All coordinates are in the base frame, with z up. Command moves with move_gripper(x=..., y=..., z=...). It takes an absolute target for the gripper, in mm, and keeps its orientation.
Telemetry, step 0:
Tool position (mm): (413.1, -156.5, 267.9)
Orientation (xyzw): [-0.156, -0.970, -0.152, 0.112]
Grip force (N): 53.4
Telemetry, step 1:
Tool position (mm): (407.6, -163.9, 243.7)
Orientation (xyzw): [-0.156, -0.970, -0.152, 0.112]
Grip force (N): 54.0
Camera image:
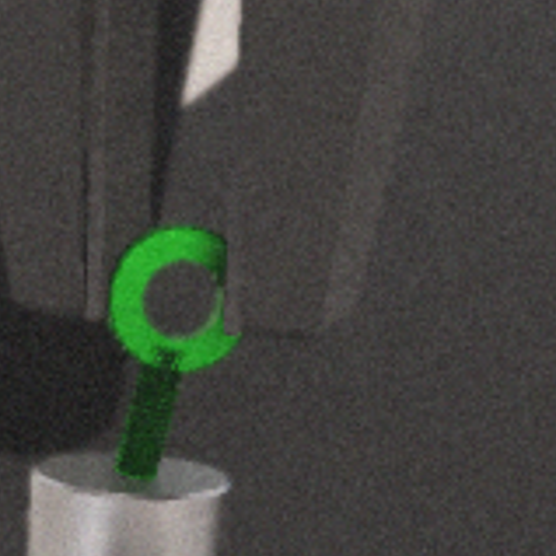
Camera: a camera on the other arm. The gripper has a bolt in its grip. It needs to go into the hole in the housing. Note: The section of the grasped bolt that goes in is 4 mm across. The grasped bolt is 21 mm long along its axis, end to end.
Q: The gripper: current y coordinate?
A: -163.9

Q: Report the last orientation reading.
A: [-0.156, -0.970, -0.152, 0.112]
